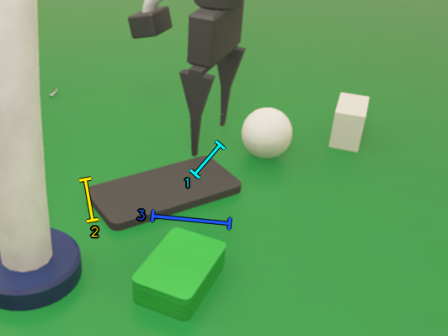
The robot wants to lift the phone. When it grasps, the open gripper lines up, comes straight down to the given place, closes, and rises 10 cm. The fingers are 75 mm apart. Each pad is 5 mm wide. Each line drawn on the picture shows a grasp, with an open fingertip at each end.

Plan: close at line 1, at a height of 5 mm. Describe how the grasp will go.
A finger hits the phone on the way in.
